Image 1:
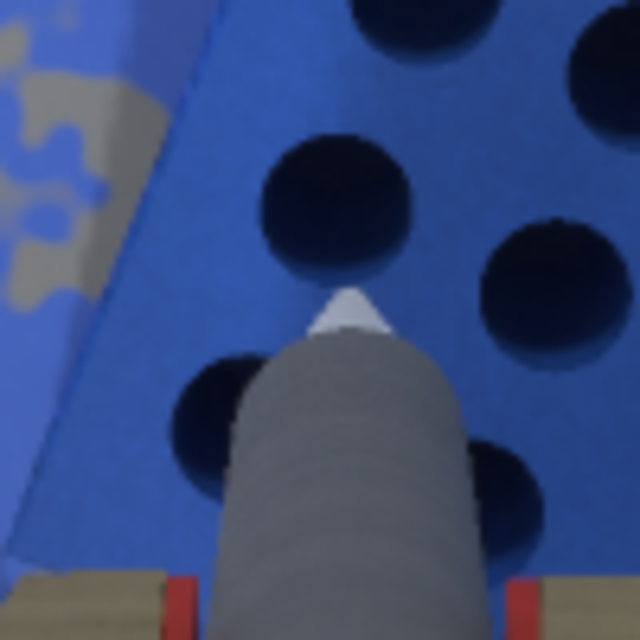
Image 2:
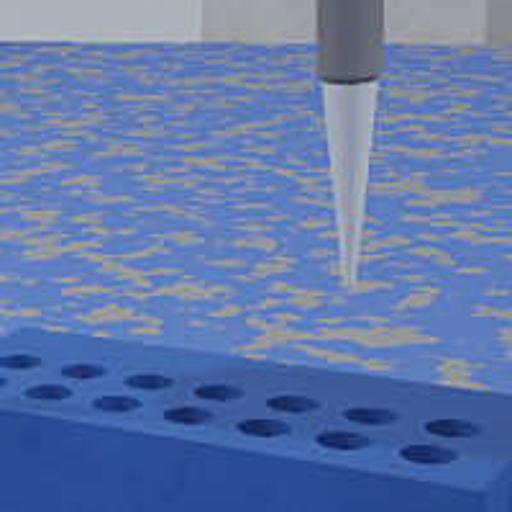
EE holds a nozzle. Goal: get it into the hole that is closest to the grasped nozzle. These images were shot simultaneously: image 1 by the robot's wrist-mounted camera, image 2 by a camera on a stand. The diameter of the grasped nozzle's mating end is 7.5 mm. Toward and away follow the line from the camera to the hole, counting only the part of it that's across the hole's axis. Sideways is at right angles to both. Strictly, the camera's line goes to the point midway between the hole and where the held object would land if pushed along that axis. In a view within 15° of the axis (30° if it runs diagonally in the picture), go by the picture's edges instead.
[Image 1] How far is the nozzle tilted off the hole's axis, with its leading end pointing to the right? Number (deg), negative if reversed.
0
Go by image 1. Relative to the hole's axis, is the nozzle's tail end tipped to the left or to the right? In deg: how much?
0°
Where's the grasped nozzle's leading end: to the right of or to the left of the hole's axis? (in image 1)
right
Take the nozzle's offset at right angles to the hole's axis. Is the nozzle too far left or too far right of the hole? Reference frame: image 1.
right
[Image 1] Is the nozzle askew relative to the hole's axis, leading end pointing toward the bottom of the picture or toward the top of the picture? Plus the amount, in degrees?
down, 1°
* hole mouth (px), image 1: x=336, y=210
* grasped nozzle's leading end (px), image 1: x=350, y=303
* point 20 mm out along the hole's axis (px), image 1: x=331, y=284
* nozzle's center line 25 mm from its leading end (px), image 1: x=349, y=412
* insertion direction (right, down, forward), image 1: [-0.06, 0.00, 1.00]
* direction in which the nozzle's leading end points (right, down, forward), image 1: [-0.07, 0.03, 1.00]
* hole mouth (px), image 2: x=343, y=440
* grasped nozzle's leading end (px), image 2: x=349, y=286
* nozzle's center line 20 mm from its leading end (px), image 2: x=349, y=150
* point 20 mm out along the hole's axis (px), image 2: x=347, y=311
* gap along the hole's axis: 23.4 mm
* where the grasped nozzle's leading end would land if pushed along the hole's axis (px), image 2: x=344, y=438
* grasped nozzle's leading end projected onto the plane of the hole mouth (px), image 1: x=353, y=214
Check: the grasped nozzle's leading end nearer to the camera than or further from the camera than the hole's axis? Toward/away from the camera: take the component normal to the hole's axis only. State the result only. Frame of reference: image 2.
further
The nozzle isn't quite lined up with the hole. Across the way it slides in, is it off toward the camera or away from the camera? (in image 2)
away
